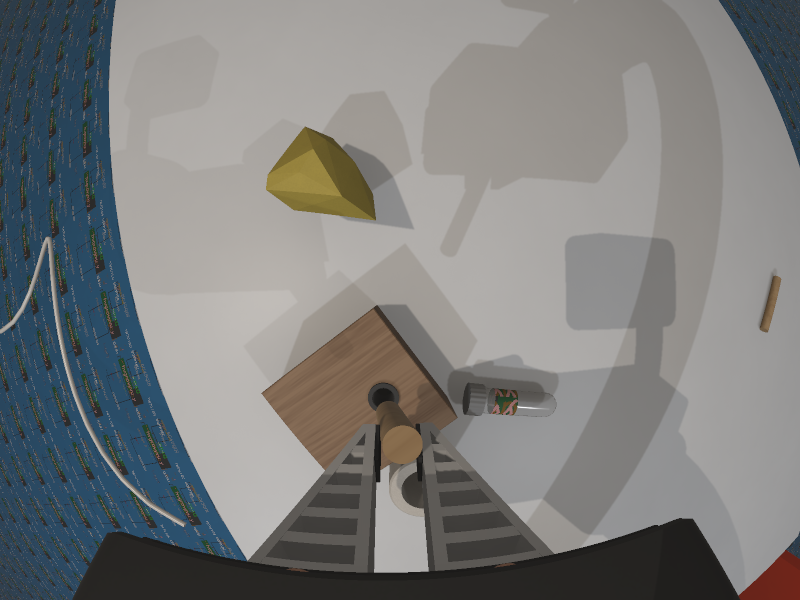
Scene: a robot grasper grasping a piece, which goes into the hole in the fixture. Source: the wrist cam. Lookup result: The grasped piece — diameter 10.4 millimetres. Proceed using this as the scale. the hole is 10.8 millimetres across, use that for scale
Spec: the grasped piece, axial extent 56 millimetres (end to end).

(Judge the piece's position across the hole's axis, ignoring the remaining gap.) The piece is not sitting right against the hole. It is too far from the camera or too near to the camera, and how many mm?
Too near to the camera, by 5.0 mm.

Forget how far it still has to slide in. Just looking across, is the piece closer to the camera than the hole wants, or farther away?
closer

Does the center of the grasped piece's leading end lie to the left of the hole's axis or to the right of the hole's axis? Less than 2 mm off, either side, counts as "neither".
Right

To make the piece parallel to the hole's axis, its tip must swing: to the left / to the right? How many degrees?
Right, 4 degrees

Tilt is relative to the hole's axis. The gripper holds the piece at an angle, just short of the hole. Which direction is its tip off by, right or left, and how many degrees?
Left, 4 degrees

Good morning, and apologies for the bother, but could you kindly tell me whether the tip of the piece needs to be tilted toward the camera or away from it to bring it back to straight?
Toward

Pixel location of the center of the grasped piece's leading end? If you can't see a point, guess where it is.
(388, 413)

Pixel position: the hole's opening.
(383, 398)

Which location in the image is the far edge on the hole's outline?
(382, 408)

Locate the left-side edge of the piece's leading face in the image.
(375, 412)

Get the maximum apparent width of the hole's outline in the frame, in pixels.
21 px

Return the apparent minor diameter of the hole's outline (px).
20 px

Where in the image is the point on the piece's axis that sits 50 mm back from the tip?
(400, 439)

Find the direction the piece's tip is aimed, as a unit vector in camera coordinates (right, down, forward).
[-0.09, 0.17, 0.98]

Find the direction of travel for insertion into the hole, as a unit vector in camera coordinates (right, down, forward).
[-0.01, -0.02, 1.00]

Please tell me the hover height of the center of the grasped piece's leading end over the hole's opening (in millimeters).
36.7 mm

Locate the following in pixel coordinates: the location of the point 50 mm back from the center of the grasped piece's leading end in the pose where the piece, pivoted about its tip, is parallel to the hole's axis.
(386, 471)

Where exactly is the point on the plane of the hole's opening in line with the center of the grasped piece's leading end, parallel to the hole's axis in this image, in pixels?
(389, 389)

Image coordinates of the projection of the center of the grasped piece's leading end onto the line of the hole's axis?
(380, 424)
